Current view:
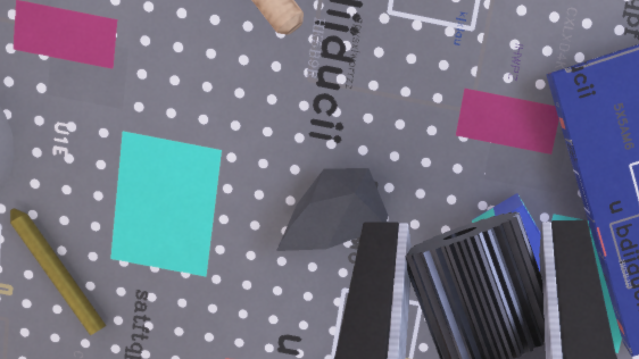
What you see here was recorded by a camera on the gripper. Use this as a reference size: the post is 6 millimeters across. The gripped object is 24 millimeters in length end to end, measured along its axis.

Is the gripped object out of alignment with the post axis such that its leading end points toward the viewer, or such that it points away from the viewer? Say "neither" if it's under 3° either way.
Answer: neither
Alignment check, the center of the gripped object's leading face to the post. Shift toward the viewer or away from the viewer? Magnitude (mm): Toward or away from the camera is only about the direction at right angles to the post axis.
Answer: 1 mm toward
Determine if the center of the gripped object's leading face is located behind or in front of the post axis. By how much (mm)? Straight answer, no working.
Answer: 1 mm behind
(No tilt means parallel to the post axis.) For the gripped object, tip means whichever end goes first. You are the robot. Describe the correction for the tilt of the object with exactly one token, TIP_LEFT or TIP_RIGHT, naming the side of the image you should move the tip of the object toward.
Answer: TIP_LEFT
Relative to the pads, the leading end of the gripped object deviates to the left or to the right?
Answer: Left
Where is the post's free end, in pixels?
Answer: [294, 28]
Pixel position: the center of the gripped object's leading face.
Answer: [459, 233]
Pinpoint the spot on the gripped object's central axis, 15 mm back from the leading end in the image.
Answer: [485, 305]
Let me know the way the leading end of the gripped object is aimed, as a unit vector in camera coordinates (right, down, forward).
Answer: [-0.34, -0.93, -0.15]
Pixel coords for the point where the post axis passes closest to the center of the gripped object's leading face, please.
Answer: [455, 237]
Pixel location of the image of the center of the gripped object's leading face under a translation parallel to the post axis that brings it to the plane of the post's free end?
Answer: [300, 25]
